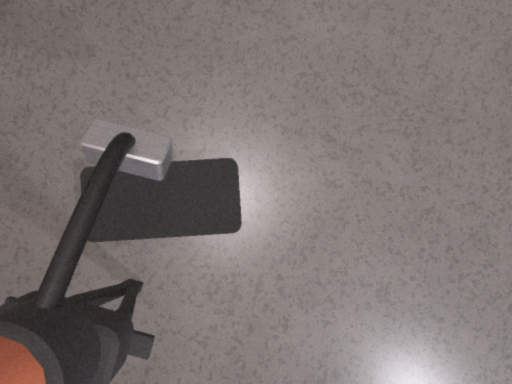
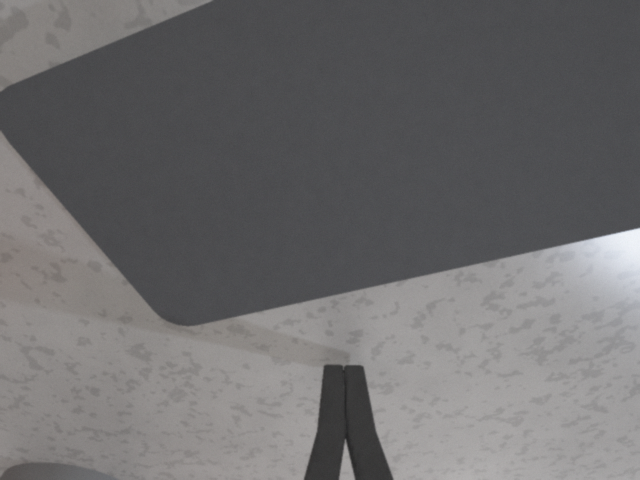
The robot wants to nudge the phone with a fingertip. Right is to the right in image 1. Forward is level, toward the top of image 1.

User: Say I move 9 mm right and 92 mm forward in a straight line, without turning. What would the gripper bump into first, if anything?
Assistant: The phone
